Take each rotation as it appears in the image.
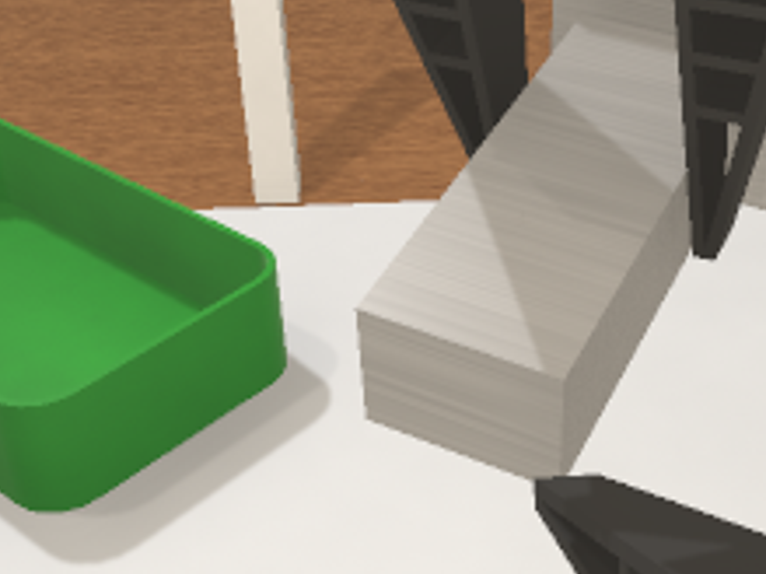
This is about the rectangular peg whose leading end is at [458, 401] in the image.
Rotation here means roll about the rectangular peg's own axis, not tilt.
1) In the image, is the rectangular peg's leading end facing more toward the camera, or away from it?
Toward
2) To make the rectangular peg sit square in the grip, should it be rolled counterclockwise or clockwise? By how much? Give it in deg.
Counterclockwise, 5°
